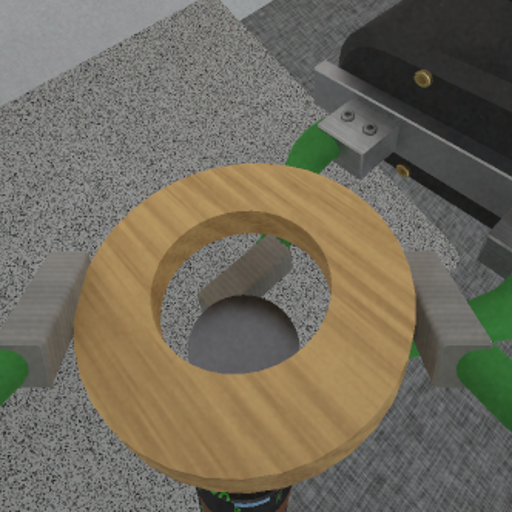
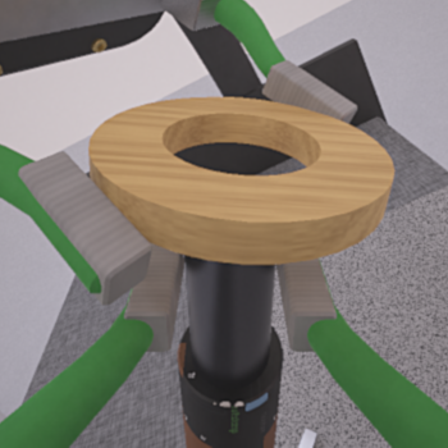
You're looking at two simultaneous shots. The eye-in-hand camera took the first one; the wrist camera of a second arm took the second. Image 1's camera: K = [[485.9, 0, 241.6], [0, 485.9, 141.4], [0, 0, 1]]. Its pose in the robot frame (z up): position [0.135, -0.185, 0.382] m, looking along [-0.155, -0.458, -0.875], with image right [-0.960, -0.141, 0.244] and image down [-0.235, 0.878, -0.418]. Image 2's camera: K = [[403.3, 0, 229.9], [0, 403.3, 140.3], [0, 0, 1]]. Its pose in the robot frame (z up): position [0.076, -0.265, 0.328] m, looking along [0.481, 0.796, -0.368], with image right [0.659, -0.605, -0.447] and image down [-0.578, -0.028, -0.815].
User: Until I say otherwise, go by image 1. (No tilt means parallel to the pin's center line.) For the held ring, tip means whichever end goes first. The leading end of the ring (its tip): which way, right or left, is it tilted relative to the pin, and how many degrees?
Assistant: Right, 7°

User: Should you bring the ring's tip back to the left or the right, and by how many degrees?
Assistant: The left, 7°

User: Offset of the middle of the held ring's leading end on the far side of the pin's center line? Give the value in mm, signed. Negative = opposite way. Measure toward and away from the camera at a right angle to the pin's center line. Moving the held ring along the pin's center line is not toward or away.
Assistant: 2

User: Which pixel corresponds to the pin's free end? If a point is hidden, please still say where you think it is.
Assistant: (243, 345)

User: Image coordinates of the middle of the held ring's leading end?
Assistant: (244, 303)

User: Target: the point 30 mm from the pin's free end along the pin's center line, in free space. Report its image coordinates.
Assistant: (244, 253)

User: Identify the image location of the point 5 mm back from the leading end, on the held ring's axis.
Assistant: (241, 288)

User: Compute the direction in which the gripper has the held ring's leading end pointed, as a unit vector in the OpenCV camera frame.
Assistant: [0.13, 0.74, 0.66]

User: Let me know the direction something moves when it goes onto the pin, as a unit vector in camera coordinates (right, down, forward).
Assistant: [0.00, 0.75, 0.66]

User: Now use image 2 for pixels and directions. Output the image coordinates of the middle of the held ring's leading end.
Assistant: (238, 171)

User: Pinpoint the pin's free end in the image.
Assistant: (230, 210)

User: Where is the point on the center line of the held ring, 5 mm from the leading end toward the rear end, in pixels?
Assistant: (240, 149)

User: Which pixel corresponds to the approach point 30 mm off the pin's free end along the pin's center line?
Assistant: (230, 84)

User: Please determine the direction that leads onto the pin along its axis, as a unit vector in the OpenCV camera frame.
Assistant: [0.00, 0.88, 0.48]

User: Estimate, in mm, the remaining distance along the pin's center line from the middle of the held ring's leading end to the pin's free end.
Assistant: 11 mm

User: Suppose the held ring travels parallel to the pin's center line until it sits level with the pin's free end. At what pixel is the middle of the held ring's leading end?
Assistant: (238, 215)

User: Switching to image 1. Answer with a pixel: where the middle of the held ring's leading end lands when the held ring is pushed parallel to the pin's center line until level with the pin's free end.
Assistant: (244, 333)
